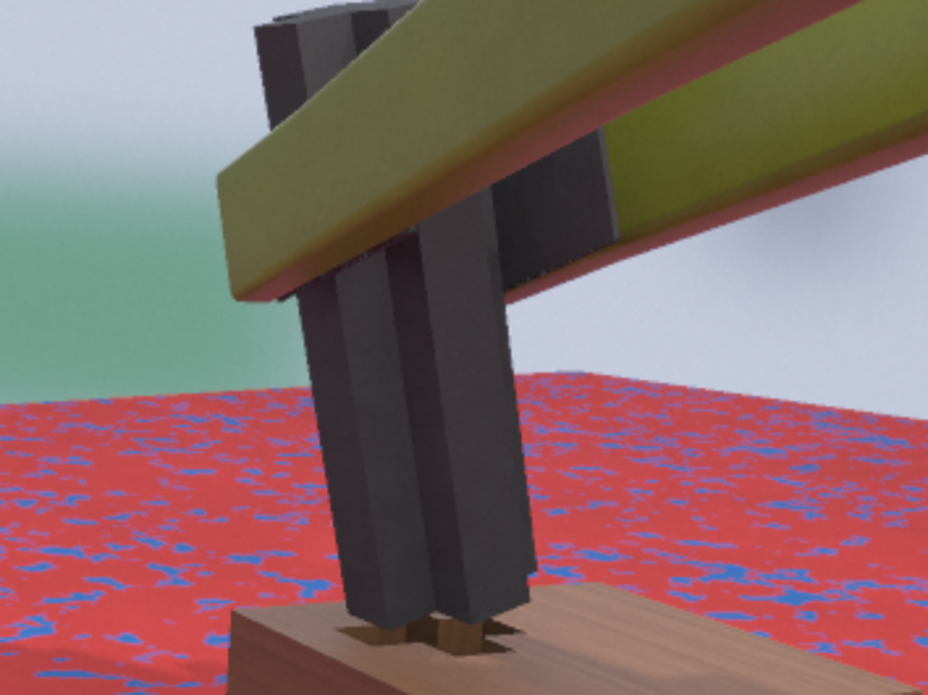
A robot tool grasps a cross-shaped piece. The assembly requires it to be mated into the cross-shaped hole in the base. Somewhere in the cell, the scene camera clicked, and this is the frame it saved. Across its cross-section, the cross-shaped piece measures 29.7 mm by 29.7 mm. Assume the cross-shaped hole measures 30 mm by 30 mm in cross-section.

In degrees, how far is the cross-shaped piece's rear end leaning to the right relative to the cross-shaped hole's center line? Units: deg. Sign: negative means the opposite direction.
-12
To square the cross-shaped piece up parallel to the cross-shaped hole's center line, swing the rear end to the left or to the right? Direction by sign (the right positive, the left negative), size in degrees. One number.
12
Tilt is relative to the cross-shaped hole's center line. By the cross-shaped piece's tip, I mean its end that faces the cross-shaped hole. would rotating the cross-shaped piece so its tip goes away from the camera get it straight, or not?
no
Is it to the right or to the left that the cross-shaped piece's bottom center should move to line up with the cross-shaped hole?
left
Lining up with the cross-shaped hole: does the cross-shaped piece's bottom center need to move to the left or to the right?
left
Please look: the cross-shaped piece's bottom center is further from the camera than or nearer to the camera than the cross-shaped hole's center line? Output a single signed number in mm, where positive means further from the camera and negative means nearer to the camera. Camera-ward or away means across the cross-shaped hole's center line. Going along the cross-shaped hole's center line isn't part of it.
0.2
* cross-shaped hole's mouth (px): (430, 630)
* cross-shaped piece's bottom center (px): (443, 592)
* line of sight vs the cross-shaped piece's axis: 69°
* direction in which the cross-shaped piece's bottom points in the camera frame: [0.16, 0.93, 0.33]
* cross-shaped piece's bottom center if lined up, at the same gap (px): (433, 591)
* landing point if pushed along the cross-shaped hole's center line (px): (440, 631)
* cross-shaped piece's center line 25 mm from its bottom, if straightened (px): (456, 437)
